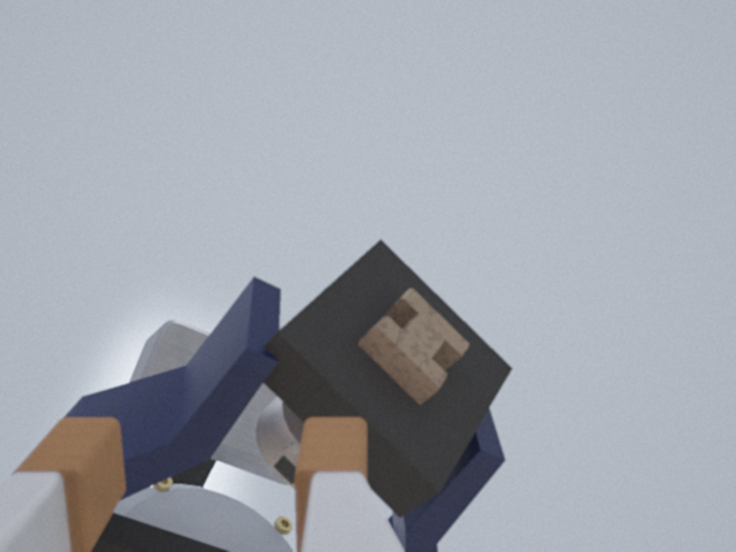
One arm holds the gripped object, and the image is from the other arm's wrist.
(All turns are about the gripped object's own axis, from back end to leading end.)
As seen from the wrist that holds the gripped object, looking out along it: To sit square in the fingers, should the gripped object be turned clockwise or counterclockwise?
Clockwise
